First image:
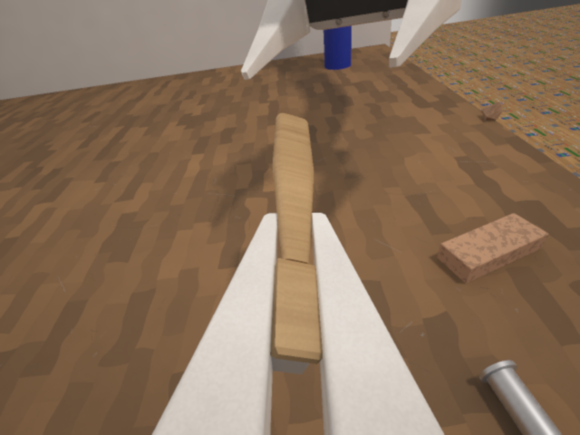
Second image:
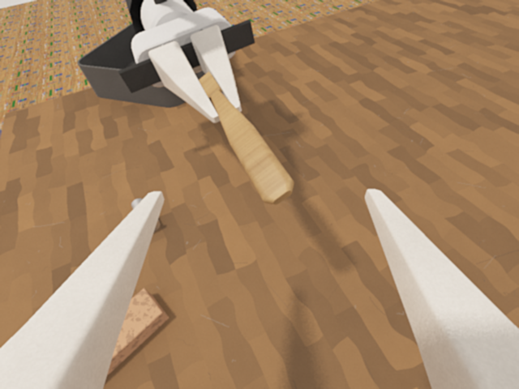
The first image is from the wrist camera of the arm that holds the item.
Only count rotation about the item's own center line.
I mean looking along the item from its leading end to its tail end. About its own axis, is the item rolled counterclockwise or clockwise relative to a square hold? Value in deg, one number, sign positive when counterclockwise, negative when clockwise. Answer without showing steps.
18
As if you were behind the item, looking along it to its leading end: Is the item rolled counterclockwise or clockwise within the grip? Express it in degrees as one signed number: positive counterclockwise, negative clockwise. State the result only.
-18
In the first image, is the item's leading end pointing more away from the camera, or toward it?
away
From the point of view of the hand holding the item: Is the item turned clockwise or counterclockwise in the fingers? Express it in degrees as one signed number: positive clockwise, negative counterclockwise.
18
